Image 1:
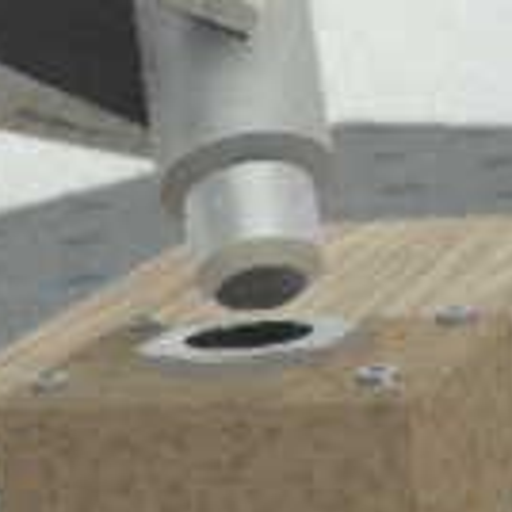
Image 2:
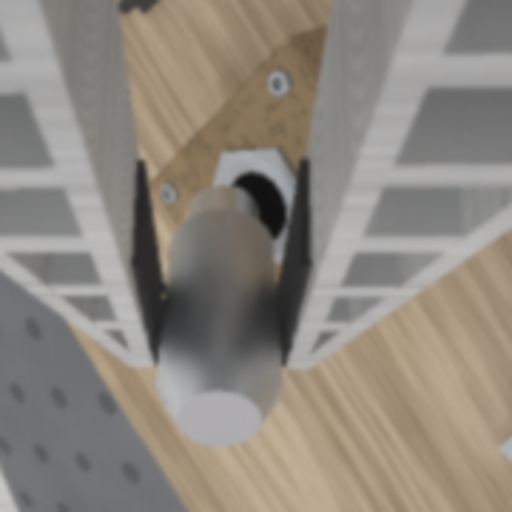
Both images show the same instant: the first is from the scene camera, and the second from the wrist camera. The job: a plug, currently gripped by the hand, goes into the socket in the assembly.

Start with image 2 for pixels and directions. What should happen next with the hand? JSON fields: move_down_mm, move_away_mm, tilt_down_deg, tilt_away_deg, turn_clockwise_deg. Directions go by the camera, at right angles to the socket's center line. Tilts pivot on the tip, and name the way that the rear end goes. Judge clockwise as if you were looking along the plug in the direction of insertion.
{"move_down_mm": 2.6, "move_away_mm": -3.5, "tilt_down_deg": -31, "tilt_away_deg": 26, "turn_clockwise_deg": 0}
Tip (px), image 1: [261, 288]
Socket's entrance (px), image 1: [248, 335]
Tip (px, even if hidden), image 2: [221, 211]
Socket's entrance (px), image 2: [256, 208]
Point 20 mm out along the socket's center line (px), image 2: [193, 239]
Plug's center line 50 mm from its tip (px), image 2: [219, 394]
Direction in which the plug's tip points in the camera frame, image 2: [0.05, -0.74, 0.67]
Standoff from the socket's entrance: 0.6 cm
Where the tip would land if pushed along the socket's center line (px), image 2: [239, 202]
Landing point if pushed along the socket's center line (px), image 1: [264, 341]
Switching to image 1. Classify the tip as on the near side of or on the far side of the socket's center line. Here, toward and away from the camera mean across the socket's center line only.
Near side
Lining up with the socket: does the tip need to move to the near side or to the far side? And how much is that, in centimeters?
Far side, 0.4 cm
